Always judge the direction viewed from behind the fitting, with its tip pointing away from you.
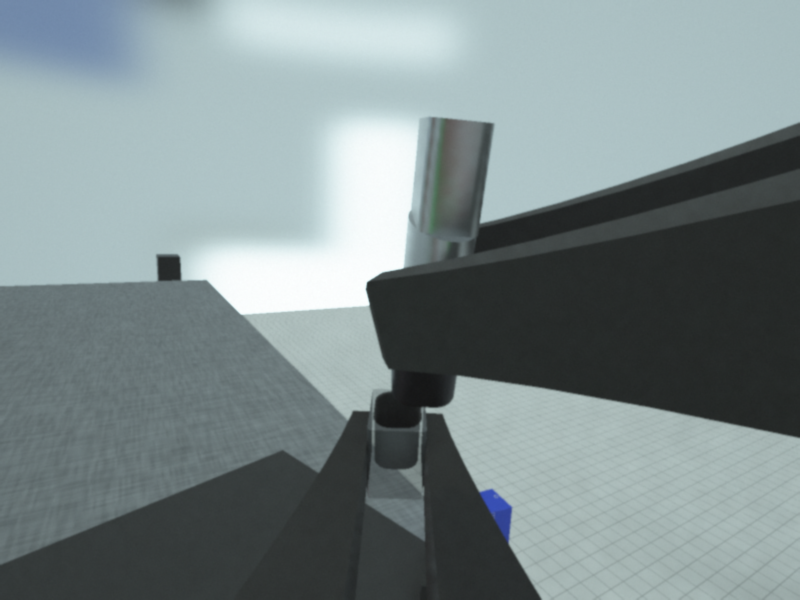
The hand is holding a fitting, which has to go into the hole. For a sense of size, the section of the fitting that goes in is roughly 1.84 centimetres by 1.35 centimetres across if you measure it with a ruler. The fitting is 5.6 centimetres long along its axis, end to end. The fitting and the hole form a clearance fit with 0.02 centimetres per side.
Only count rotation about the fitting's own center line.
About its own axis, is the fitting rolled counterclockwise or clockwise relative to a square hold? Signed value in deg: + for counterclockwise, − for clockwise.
25
